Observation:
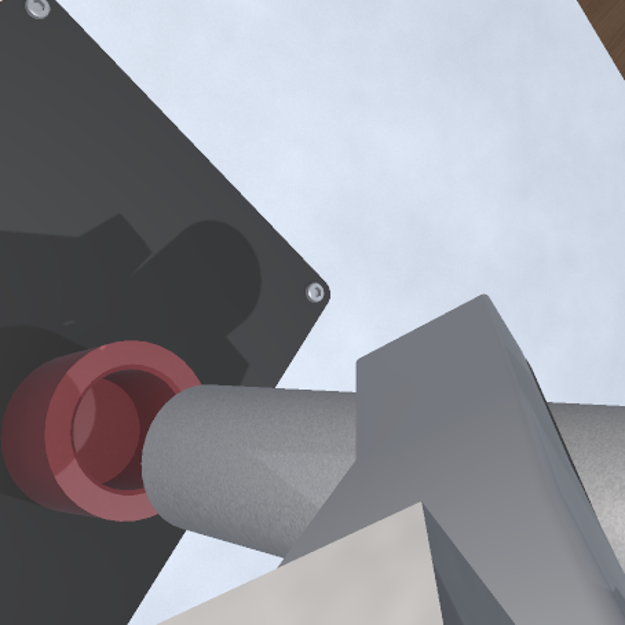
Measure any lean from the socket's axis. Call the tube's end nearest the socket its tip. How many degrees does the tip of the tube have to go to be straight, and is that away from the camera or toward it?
6°, away from the camera

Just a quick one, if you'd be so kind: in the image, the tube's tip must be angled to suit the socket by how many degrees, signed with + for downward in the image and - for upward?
+5°

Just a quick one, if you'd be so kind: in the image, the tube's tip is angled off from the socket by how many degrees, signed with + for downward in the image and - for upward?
-5°

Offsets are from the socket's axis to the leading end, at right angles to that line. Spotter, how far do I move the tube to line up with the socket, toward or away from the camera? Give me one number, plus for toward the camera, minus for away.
-3.6 mm

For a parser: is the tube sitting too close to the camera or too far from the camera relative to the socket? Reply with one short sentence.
It is too close to the camera.

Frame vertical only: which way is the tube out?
Toward the bottom

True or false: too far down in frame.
True
